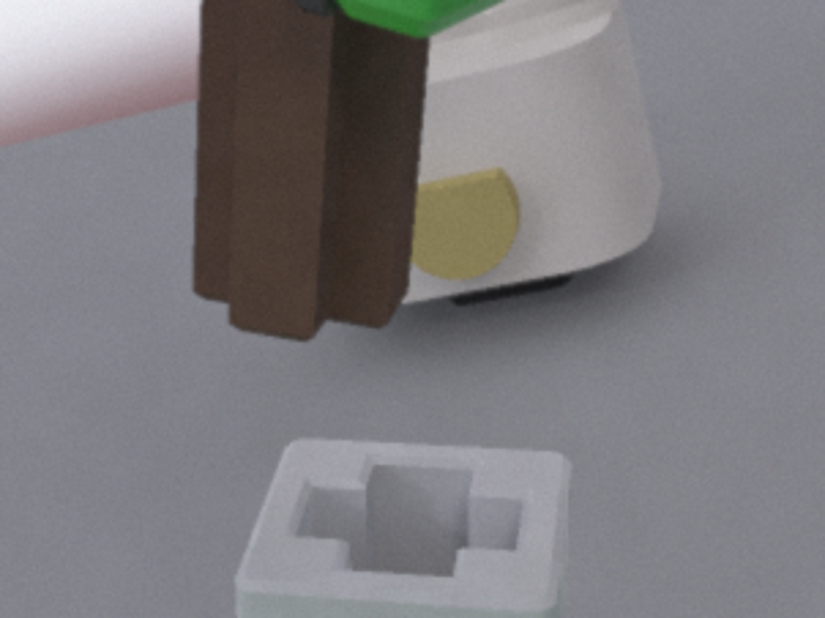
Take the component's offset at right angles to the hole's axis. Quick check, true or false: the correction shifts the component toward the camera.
True
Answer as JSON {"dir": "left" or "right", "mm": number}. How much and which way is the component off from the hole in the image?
{"dir": "left", "mm": 4.7}
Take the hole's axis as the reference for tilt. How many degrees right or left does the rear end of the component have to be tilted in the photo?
5° left.
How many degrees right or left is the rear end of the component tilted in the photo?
5° right.
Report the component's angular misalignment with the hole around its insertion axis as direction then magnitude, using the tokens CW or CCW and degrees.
CW 7
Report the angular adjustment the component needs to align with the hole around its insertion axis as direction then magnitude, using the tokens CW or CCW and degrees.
CCW 7
